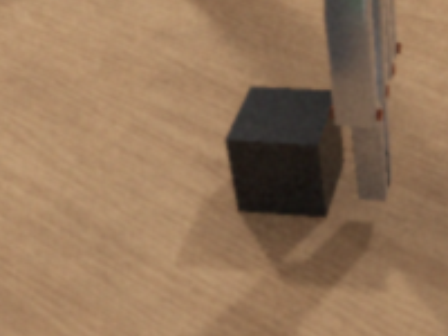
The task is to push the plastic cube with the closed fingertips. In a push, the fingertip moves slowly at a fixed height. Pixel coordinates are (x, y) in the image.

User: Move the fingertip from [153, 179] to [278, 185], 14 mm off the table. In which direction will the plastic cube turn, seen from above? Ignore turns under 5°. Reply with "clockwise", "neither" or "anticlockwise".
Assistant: anticlockwise
